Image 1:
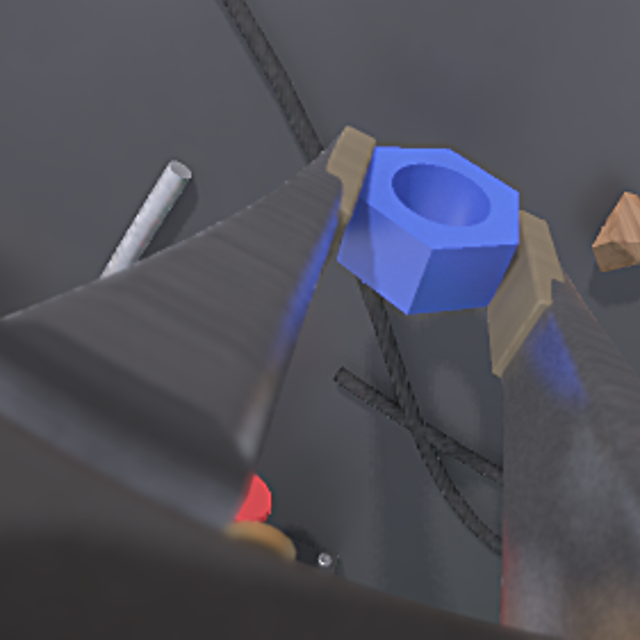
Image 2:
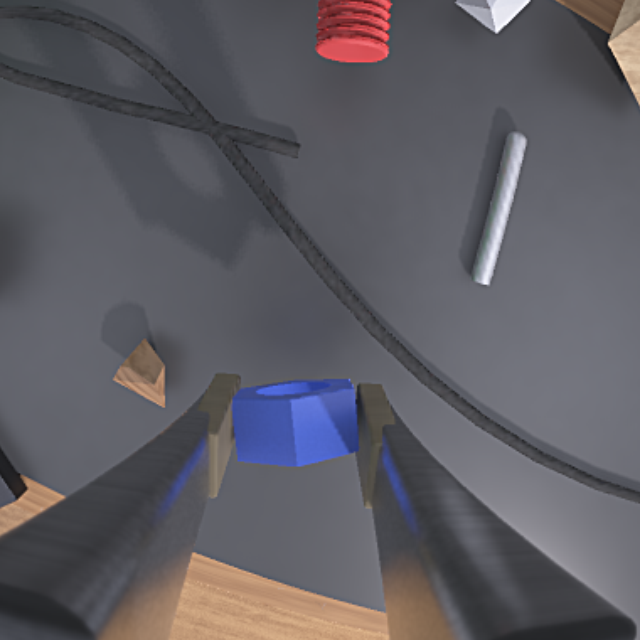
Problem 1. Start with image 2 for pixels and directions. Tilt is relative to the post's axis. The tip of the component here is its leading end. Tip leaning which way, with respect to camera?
Away from the camera.
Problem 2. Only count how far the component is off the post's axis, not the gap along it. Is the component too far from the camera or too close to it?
Too close to the camera, by 3.5 mm.
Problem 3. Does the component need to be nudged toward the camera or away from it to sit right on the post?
Away from it
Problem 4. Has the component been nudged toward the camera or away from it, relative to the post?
Toward it
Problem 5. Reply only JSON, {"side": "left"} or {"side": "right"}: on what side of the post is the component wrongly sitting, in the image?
{"side": "left"}
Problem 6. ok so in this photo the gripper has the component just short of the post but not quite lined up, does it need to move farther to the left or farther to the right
farther to the right
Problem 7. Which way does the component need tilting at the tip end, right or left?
Right
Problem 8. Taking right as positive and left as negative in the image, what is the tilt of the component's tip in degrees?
-10°
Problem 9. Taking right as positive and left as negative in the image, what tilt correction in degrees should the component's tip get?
10°
